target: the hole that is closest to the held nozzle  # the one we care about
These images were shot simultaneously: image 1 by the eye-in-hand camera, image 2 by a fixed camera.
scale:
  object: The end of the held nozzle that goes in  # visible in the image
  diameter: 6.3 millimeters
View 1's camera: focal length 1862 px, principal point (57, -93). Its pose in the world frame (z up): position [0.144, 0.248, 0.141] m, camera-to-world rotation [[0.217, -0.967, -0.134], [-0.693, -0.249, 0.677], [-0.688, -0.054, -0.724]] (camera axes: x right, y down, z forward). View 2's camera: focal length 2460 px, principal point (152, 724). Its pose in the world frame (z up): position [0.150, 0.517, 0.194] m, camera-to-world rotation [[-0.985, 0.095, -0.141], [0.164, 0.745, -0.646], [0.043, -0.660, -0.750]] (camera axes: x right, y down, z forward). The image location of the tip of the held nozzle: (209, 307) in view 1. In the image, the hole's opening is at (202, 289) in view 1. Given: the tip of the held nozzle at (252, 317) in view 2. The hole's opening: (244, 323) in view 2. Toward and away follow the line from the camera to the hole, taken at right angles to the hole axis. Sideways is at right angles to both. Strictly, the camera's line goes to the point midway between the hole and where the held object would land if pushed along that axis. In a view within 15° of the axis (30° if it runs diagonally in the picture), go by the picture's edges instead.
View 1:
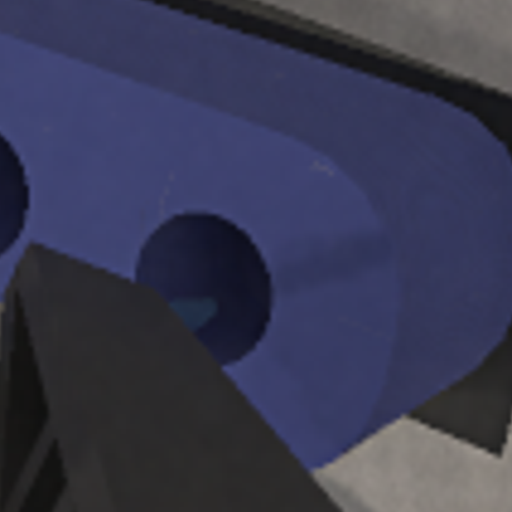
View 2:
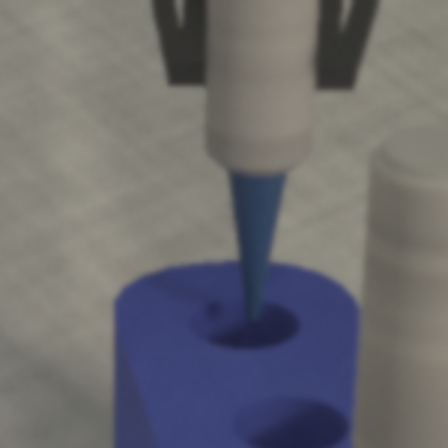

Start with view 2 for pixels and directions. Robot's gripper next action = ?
It's lined up and straight, so push it straight in.
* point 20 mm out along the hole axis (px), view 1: (61, 344)
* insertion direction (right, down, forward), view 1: [0.52, 0.00, 0.86]
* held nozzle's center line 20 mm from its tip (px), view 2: (258, 131)
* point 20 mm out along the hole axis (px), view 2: (250, 137)
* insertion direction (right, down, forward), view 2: [-0.01, 0.81, 0.59]
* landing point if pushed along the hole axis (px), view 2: (252, 319)
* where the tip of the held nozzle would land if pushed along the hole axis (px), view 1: (209, 306)
